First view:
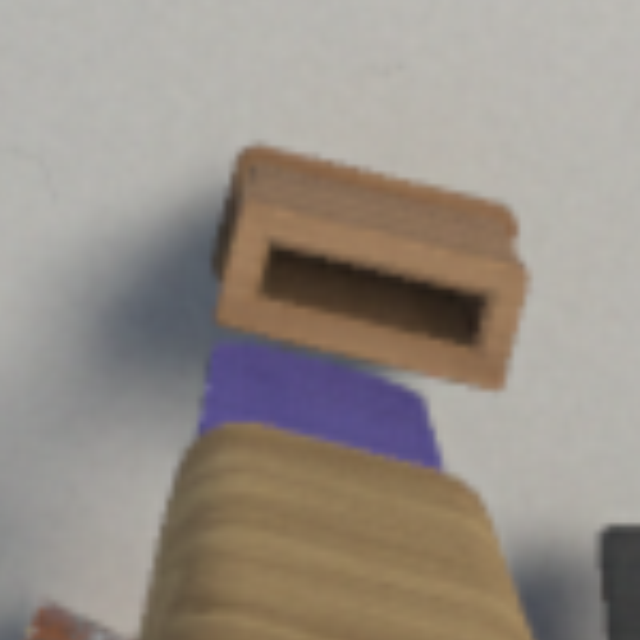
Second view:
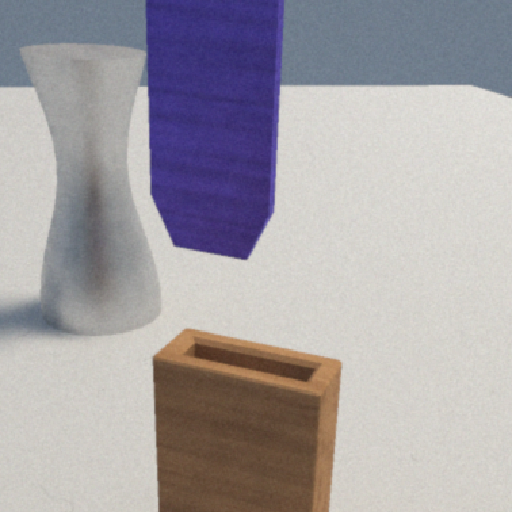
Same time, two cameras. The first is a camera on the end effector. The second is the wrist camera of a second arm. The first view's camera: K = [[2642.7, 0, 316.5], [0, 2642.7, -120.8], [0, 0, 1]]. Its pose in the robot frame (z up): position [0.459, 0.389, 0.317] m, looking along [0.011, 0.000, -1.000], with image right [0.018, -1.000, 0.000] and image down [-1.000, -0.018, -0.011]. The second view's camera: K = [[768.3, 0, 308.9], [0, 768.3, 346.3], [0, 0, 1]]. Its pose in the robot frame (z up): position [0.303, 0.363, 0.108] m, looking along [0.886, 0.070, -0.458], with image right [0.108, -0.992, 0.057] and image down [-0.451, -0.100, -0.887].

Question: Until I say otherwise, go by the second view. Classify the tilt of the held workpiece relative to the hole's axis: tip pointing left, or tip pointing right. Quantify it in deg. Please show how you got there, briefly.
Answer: Tip at (210, 252)
30 mm back along its center line: (213, 50)
If it were straight, that would be at (210, 50)
The difference has a component of 2.5 px right
At about 7.21 px/mm, that's 2.5 / 7.21 = 0.3 mm
Its back end leans asin(0.3 / 30) = 1° that way, so its tip points left
Answer: Left, 1 degree
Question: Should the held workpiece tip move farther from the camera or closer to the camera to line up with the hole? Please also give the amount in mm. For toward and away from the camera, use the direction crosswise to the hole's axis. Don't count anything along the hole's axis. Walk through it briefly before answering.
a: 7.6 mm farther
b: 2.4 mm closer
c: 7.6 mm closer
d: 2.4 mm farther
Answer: Tip at (210, 252), hole at (248, 358)
Gap along the axis ≈ 20.2 mm
Pushed straight in, it lands at (211, 364)
Its miss has a component of 6.6 px closer to the camera
Scale that way ≈ 2.79 px/mm
Offset = 6.6 / 2.79 = 2.4 mm
Answer: d
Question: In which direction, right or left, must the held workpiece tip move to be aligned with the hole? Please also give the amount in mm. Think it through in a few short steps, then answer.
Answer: Tip at (210, 252), hole at (248, 358)
Gap along the axis ≈ 20.2 mm
Pushed straight in, it lands at (211, 364)
Its miss has a component of 36.9 px left
Scale that way ≈ 5.86 px/mm
Offset = 36.9 / 5.86 = 6.3 mm
Answer: Right, 6.3 mm
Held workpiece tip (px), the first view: (315, 365)
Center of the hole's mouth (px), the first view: (371, 297)
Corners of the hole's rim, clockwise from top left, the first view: (268, 245), (487, 298), (475, 350), (256, 297)
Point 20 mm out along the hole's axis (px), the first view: (376, 328)
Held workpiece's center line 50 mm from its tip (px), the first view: (322, 474)
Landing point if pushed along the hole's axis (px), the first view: (315, 331)
